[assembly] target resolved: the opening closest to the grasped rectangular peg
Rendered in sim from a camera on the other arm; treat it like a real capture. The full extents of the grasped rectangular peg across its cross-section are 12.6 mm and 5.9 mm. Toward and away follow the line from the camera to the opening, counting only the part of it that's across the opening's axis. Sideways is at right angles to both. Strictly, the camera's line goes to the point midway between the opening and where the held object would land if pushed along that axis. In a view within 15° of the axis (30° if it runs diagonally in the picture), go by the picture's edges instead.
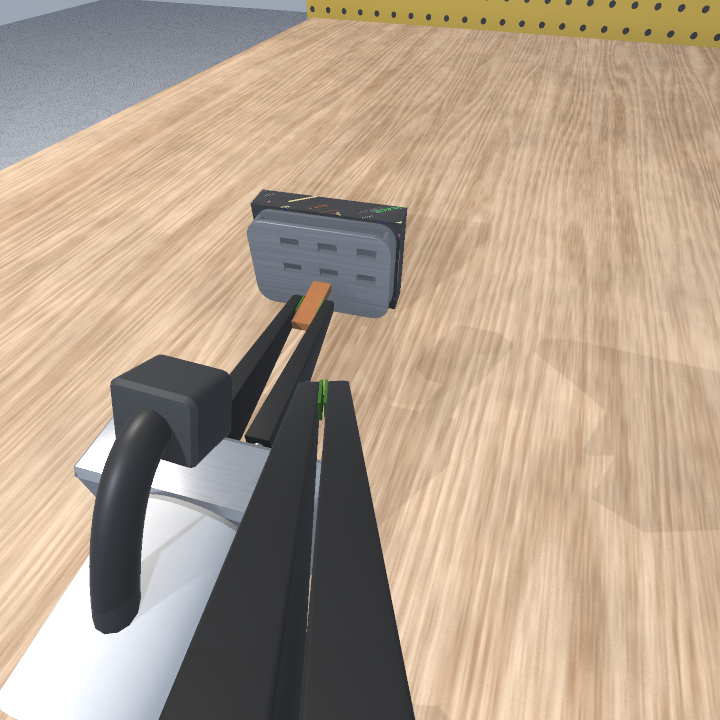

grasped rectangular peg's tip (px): [322, 285]
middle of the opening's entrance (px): [328, 273]
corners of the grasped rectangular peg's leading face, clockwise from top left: [313, 280], [331, 283], [331, 290], [314, 287]
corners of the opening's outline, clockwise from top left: [319, 268], [337, 270], [338, 278], [320, 276]
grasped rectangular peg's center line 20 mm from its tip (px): [313, 304]
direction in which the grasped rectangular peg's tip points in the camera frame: [0.26, -0.71, 0.65]
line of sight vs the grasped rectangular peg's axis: 42.0 degrees
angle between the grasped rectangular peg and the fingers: 0.0 degrees
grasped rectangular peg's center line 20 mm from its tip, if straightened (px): [313, 304]
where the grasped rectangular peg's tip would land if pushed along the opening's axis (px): [327, 275]
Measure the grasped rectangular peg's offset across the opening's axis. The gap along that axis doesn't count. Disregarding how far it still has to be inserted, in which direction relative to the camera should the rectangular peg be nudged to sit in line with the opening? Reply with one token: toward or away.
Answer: toward
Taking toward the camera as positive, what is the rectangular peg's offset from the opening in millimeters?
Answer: -1.8 mm
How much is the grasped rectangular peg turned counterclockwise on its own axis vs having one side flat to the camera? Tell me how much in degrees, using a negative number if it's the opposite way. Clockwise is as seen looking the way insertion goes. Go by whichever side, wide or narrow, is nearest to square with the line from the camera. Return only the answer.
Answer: 24.5
